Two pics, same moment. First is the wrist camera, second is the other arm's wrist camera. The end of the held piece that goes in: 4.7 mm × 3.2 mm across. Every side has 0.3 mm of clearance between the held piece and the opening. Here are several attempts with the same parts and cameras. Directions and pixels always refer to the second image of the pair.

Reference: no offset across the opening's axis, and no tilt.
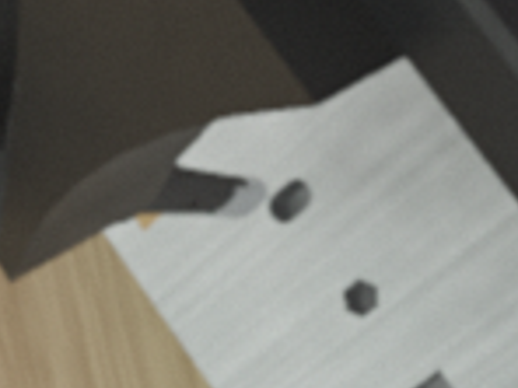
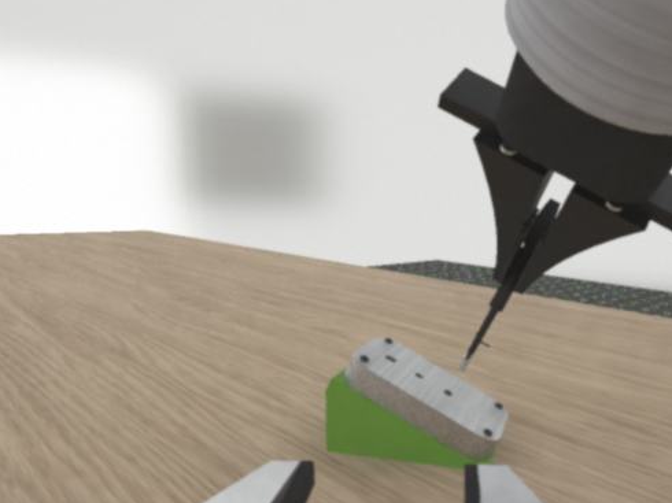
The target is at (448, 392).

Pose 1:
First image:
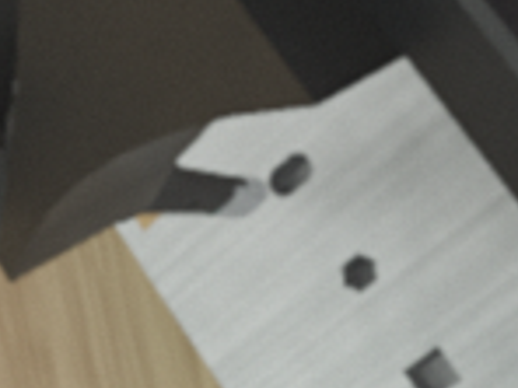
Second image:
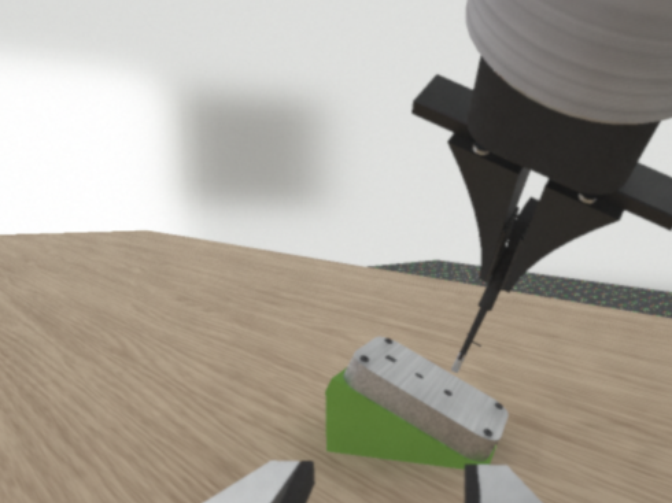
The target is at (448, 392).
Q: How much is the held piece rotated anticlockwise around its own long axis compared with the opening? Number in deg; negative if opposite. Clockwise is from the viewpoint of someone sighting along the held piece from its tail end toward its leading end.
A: 0
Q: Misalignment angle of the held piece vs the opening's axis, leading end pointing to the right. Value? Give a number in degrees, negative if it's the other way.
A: +3
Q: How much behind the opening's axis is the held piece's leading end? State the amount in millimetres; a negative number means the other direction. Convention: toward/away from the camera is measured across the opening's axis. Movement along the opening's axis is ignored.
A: +2.6
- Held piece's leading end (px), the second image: (454, 370)

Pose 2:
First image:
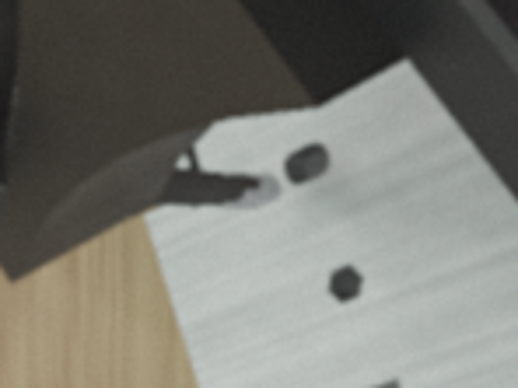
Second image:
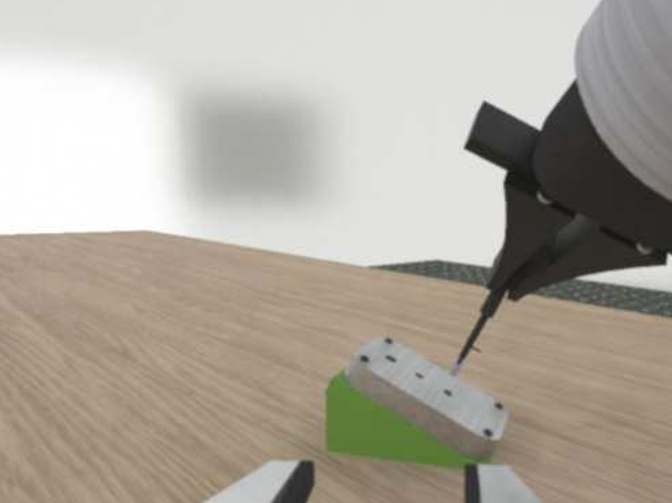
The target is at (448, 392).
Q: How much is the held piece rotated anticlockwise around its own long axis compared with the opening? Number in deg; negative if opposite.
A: -2
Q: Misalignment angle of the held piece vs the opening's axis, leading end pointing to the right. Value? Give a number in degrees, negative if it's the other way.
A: 0
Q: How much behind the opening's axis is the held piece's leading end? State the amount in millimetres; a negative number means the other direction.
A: +3.1
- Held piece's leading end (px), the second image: (452, 373)

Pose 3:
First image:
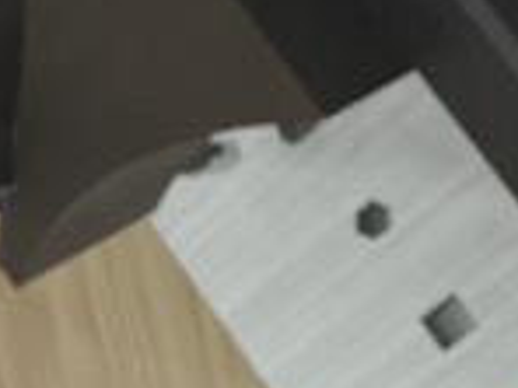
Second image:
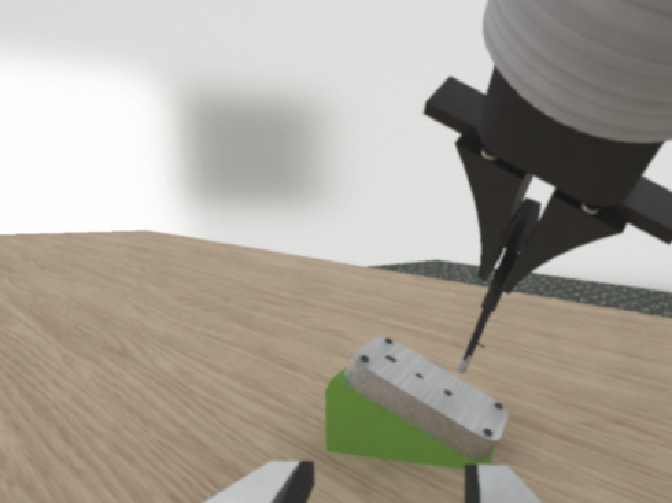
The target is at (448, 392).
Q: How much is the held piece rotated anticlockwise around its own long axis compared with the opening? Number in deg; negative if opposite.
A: -15
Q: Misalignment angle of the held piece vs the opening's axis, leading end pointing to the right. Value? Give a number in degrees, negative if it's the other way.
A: +6
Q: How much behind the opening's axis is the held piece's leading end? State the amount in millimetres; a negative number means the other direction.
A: +6.8
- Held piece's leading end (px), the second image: (461, 371)

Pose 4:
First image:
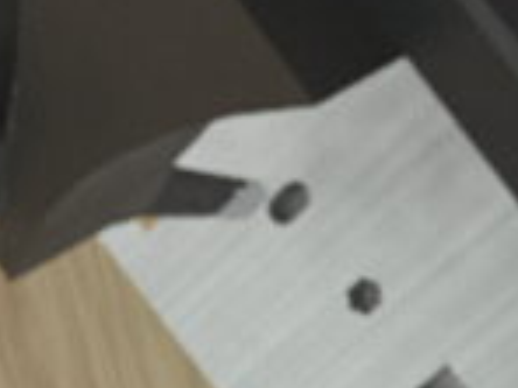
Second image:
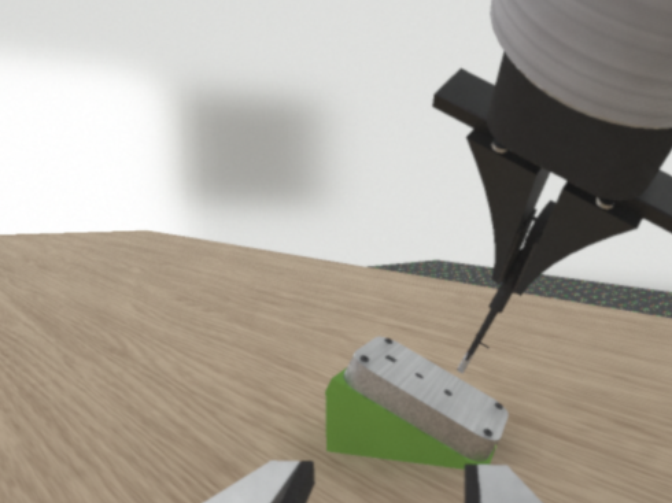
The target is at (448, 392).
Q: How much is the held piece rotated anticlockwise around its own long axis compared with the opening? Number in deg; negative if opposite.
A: 0
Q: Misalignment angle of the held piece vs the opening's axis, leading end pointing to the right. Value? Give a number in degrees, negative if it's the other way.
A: 0
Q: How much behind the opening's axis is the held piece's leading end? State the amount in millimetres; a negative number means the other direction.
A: 0.0
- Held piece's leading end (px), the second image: (460, 370)

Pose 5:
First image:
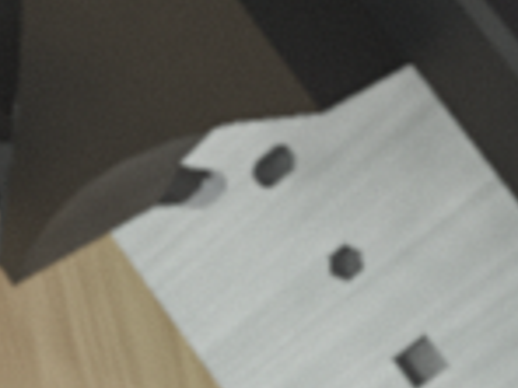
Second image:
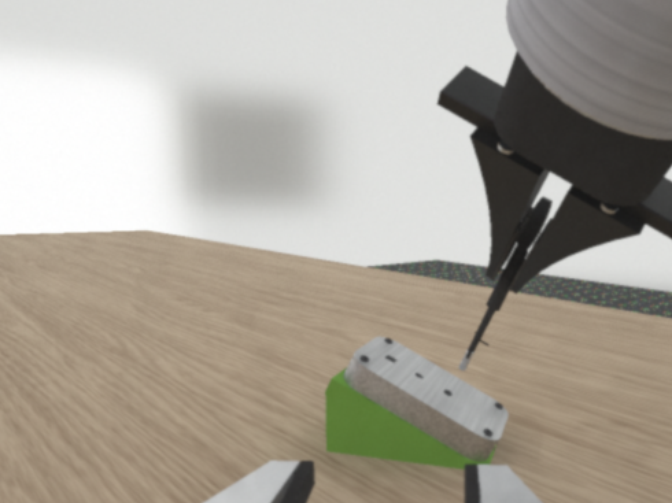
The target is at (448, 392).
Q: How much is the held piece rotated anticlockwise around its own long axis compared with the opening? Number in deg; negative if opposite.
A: 0
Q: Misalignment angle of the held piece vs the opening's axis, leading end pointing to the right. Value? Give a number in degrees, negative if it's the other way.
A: +2
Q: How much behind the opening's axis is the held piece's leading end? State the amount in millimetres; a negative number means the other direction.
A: +4.2
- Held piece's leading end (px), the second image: (462, 367)
